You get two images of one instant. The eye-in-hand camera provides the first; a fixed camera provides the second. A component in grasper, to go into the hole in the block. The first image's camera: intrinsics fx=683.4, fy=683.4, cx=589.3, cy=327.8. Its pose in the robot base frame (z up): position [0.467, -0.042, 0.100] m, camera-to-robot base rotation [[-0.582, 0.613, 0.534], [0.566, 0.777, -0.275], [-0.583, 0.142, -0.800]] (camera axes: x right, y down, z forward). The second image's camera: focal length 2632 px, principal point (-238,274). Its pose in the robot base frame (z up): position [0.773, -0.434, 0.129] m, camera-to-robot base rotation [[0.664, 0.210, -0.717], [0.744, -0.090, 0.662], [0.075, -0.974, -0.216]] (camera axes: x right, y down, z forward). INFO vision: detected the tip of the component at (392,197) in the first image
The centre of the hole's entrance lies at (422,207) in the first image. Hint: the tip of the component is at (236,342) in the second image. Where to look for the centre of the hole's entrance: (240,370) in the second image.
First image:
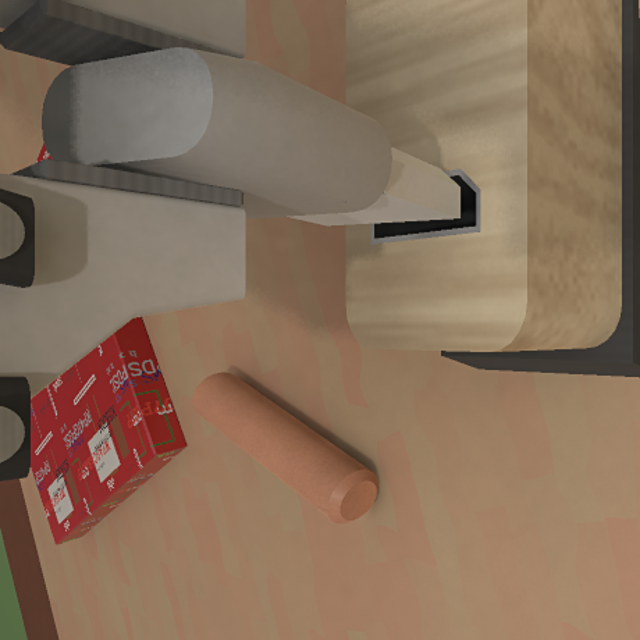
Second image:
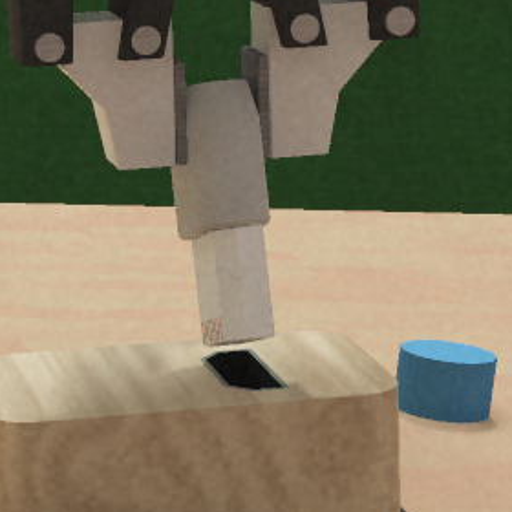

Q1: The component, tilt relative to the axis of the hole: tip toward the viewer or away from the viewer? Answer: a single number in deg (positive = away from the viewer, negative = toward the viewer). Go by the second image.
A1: -16
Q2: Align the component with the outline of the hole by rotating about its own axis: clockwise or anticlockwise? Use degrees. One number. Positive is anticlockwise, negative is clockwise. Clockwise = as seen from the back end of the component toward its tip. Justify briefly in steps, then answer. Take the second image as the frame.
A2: Across its tip, its midline runs from (213,344) to (258,340)
Matched to the hole, that would run from (213,344) to (258,340)
So it's rolled about 0°
Final answer: 0
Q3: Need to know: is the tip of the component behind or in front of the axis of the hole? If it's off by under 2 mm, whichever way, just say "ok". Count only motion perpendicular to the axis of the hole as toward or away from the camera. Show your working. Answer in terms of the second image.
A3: The second image: tip at (236,342), hole at (240,370)
The first image: tip at (392,197), hole at (422,207)
Let g be the gap along the axis, d the offset away from the second image's camera, and s the offset to the right in the second image
s ≈ -0.6 mm
In the second image it looks 4.4 mm out along the axis: 0.96 g + 0.27 d = 4.4
In the first image it looks 4.3 mm out along the axis: 0.77 g - 0.63 d = 4.3
Solving: g = 4.8 mm, d = -0.9 mm
Final answer: ok
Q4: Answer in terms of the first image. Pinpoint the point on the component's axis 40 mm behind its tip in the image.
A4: (129,111)
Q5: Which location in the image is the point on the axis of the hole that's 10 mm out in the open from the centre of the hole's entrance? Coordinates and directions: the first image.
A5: (365,197)
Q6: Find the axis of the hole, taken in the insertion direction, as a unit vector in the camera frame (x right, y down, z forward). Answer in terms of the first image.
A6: [0.59, 0.00, 0.81]
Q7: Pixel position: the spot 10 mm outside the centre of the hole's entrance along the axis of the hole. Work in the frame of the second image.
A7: (239,309)
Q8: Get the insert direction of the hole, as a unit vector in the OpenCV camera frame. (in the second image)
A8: [0.07, 0.97, 0.22]
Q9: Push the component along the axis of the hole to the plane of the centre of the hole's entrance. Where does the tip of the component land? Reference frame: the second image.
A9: (236,371)
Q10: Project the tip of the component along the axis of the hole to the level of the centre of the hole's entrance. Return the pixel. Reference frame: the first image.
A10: (418,202)
